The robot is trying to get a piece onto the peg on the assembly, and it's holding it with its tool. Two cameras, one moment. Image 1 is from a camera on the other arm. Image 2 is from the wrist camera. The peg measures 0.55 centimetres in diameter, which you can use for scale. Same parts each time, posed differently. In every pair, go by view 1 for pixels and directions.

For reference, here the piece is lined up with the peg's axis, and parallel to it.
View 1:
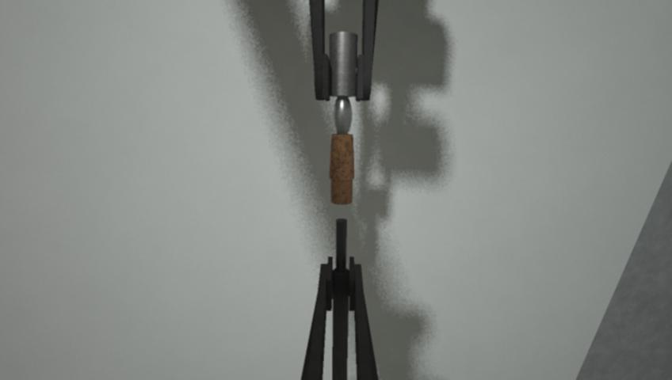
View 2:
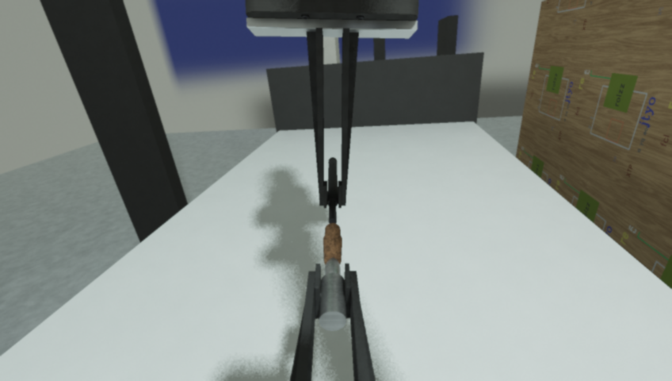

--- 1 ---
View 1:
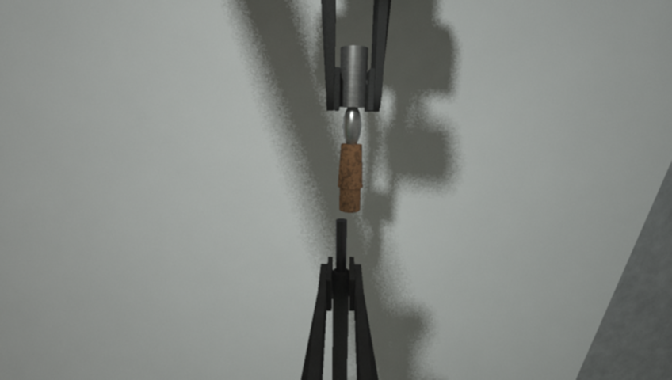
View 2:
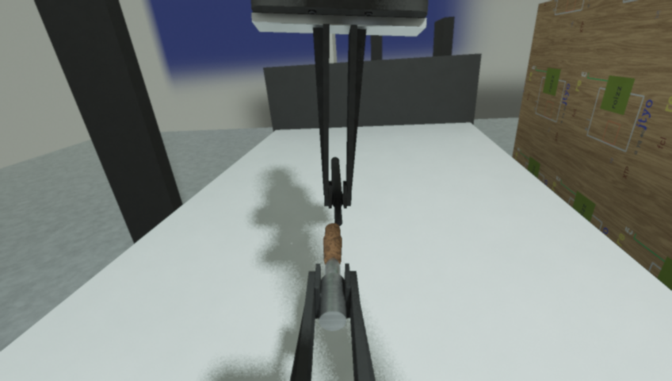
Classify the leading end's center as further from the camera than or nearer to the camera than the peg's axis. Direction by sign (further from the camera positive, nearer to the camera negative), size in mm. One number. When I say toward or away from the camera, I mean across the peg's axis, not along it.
2

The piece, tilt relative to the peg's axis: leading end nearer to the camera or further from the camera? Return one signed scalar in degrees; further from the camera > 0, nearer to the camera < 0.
0.0

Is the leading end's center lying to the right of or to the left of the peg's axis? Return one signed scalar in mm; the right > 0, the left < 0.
4

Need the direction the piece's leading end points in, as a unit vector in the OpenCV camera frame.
[-0.02, 0.97, 0.24]

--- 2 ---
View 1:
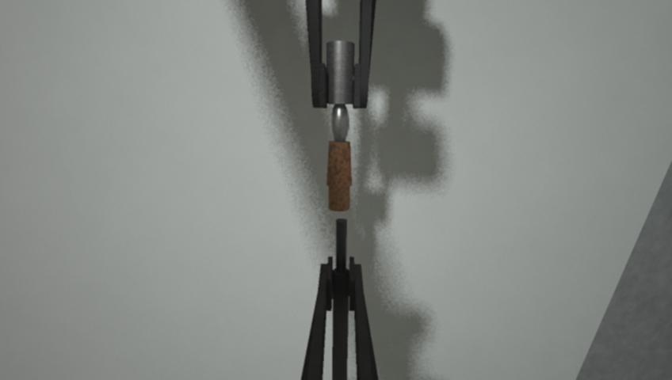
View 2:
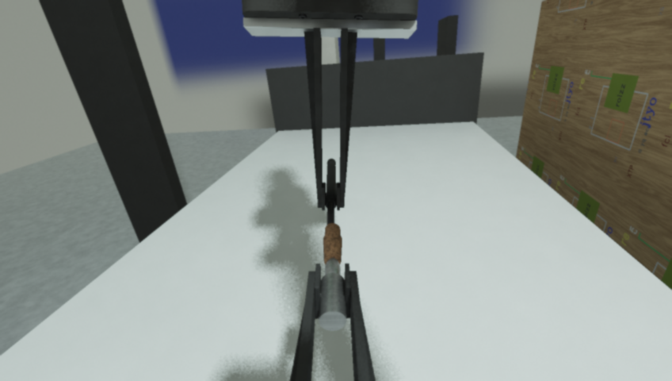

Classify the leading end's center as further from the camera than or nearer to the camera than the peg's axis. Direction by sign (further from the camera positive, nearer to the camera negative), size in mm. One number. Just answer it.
0

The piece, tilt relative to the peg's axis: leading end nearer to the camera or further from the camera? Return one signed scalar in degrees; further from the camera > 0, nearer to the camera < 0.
0.0

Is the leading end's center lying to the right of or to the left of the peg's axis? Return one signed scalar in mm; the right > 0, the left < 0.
-1

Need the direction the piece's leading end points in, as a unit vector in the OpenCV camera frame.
[-0.01, 0.97, 0.24]

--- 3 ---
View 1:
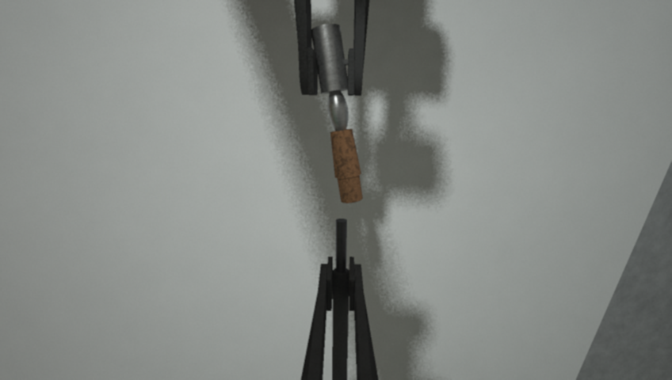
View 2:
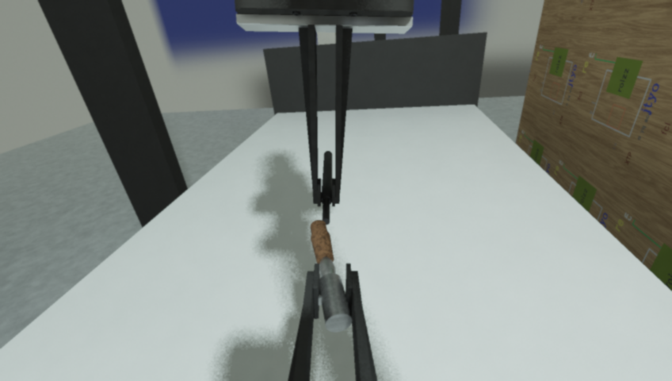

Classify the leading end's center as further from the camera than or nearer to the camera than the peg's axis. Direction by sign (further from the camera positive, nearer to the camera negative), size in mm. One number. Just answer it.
-5

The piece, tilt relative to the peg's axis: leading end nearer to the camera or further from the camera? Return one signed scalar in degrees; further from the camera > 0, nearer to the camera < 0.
0.0

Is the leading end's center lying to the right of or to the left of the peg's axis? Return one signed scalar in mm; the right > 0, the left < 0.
5

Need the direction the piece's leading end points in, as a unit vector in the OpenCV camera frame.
[0.15, 0.96, 0.23]
